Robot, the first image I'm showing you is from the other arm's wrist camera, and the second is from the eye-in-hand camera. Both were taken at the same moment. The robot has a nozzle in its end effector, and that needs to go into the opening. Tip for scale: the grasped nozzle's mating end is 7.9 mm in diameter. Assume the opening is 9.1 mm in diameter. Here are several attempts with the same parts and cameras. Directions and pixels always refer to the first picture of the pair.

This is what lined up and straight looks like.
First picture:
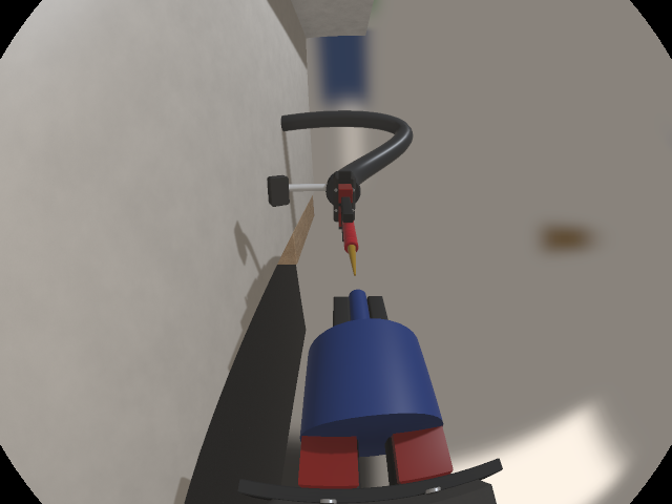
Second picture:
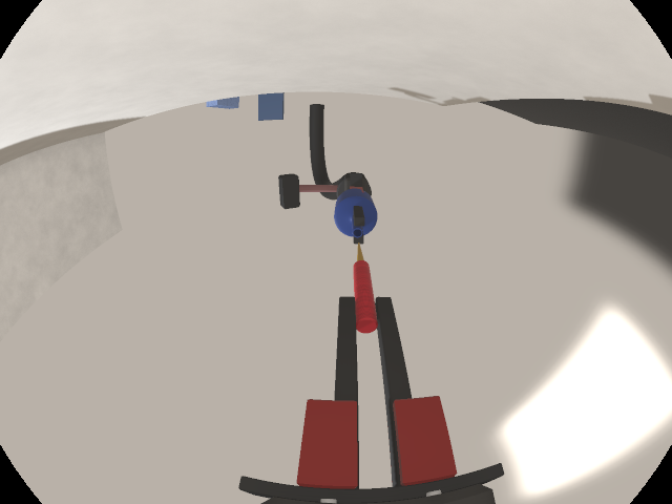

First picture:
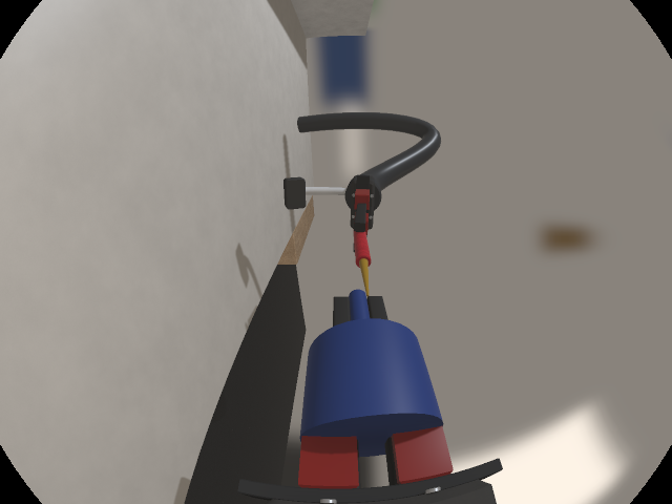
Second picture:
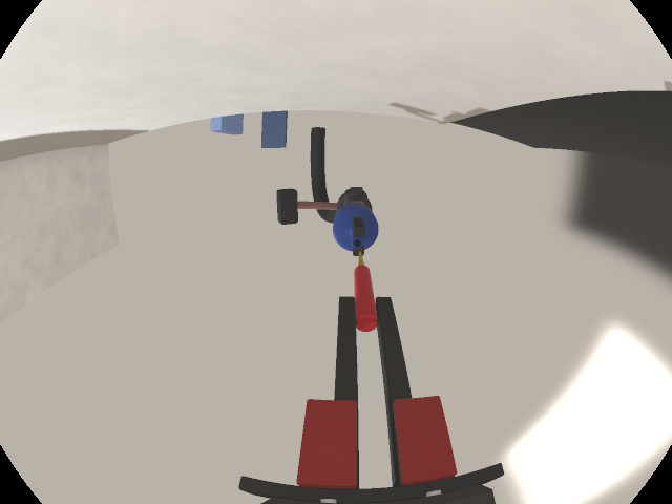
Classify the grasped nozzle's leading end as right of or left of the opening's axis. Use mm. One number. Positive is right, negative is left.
7
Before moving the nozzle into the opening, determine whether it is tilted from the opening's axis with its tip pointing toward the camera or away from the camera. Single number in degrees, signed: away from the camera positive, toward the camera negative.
0.2
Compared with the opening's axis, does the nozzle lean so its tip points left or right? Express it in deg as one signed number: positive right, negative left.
-1.9
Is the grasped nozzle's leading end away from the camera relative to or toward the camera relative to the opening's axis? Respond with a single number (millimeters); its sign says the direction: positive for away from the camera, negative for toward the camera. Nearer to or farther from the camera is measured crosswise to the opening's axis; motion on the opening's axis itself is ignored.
4

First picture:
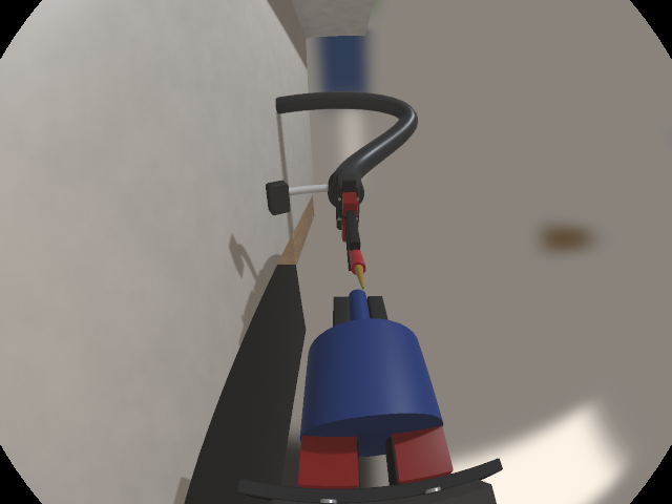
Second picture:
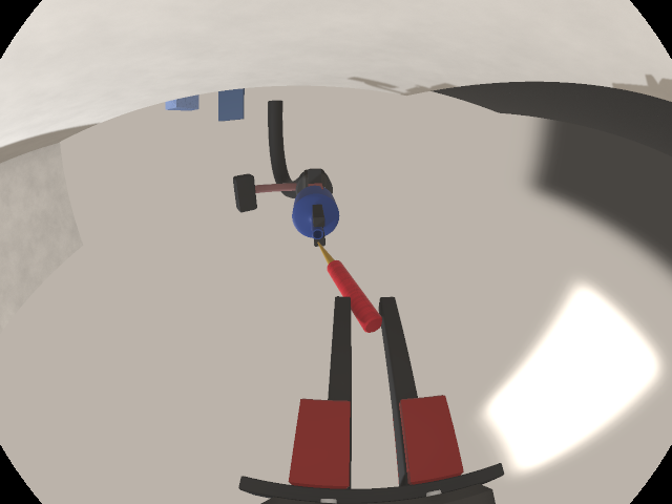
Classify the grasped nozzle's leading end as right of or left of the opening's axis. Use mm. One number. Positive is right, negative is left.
5
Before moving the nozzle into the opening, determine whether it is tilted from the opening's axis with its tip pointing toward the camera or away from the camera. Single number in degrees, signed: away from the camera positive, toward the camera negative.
-14.0

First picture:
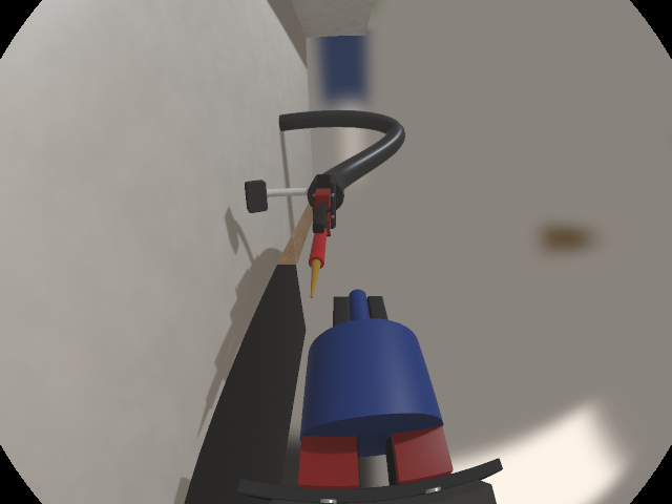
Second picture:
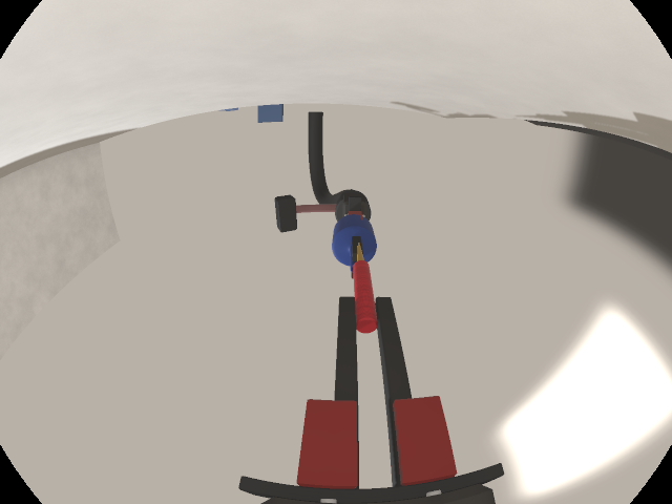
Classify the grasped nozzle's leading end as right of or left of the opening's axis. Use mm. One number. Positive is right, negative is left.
-31
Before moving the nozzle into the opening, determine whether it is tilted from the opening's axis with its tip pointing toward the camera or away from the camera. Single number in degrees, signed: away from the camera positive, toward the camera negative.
0.0
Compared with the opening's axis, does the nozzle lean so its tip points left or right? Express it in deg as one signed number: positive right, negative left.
0.0
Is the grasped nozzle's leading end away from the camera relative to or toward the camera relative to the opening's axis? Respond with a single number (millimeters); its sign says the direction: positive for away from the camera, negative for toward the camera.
2
